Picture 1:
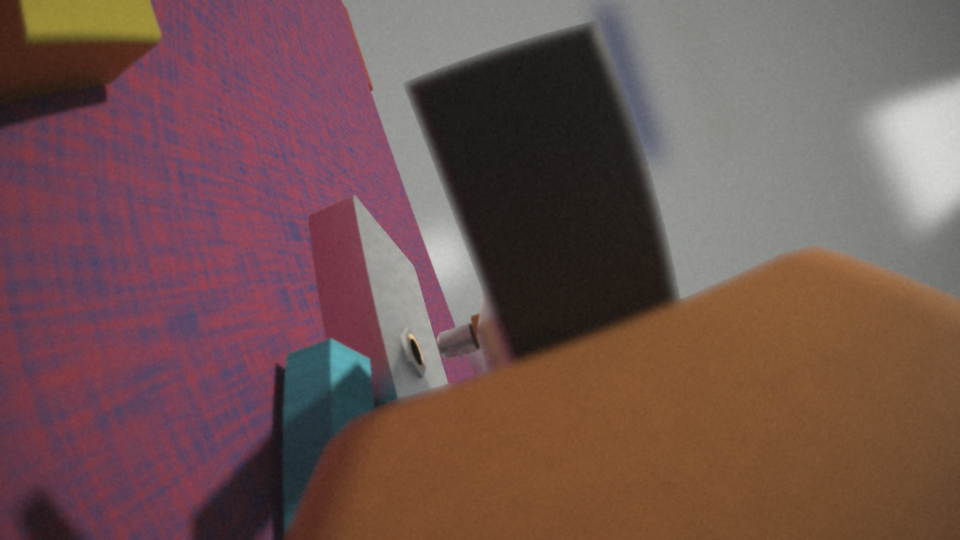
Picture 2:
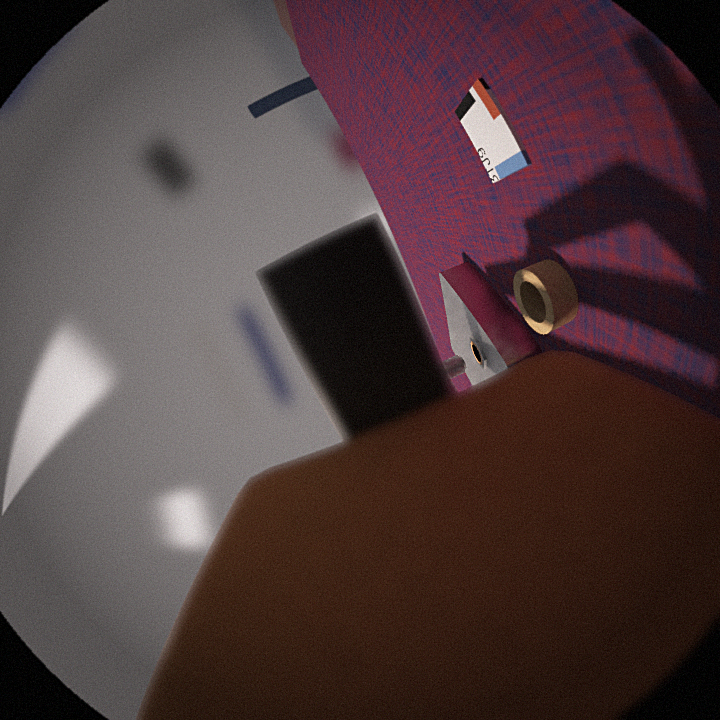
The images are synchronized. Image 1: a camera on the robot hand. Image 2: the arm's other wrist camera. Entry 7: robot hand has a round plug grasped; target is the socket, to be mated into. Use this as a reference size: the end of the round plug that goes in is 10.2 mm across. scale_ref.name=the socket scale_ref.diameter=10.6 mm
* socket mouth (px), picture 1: [416, 351]
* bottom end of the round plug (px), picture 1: [440, 347]
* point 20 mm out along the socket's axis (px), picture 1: [467, 334]
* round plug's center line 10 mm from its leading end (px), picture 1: [467, 338]
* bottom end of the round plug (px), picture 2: [463, 362]
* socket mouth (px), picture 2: [476, 353]
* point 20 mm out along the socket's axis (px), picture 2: [444, 367]
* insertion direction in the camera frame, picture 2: [0.91, -0.39, -0.14]
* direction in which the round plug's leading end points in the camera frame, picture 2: [0.91, -0.40, -0.10]
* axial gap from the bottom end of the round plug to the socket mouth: 10 mm
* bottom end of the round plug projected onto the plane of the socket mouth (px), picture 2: [479, 355]
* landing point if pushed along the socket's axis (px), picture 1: [415, 356]
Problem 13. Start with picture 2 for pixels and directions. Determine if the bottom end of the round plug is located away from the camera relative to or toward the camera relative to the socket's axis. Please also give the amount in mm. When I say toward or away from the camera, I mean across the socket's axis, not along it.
4 mm toward
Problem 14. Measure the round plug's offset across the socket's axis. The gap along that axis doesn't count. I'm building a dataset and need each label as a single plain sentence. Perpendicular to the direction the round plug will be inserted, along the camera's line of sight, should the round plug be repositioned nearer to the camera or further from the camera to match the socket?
It should be repositioned further from the camera.
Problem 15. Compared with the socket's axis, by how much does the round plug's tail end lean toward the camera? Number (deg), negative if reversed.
2
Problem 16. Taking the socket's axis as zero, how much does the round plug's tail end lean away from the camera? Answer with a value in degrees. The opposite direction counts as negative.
-2
